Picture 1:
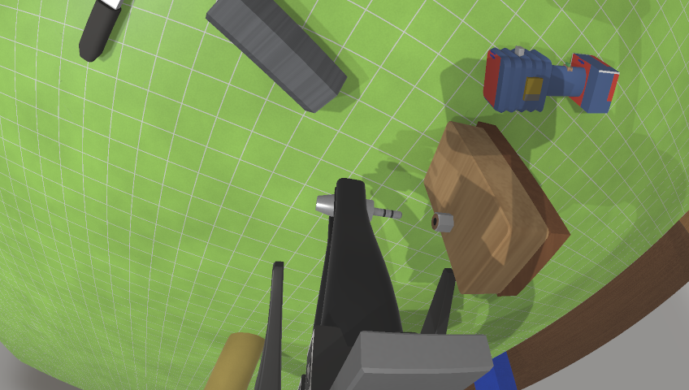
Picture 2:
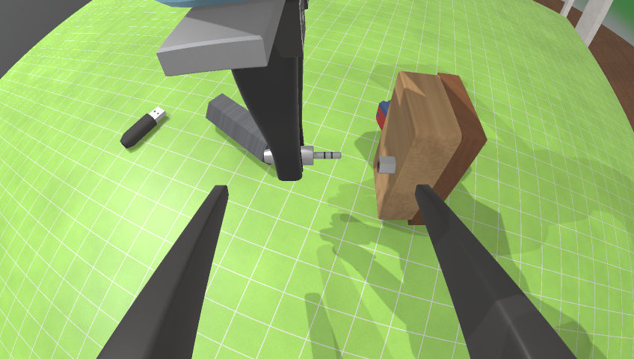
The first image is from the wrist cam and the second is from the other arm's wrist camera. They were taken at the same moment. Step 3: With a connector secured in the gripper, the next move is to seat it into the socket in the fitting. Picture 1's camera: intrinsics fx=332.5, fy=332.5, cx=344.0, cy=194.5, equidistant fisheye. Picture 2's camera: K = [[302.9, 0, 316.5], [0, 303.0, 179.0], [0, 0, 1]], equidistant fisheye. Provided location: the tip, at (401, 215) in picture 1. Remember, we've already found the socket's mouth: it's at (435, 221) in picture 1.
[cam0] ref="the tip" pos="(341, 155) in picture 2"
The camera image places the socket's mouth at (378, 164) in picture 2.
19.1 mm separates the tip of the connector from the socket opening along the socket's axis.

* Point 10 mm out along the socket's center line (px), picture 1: (416, 219)
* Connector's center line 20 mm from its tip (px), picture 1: (358, 209)
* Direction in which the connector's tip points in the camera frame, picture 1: [0.98, 0.15, 0.12]
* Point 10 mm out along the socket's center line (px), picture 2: (358, 164)
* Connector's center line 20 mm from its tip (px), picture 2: (301, 155)
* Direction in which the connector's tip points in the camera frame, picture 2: [1.00, -0.01, -0.04]
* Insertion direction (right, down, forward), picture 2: [1.00, 0.03, 0.02]
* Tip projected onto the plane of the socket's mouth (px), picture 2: (378, 156)
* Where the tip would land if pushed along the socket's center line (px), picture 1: (438, 219)
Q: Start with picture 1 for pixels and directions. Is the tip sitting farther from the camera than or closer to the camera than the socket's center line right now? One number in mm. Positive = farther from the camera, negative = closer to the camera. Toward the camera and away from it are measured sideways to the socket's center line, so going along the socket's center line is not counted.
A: -3.9
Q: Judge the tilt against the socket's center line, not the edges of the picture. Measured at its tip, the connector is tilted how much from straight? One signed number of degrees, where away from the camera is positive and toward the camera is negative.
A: -3°
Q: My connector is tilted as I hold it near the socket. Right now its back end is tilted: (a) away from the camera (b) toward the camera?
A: a
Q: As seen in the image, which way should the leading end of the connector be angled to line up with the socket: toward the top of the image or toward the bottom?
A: top
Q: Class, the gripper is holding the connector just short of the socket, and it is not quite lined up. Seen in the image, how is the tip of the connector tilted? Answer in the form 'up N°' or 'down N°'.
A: down 3°
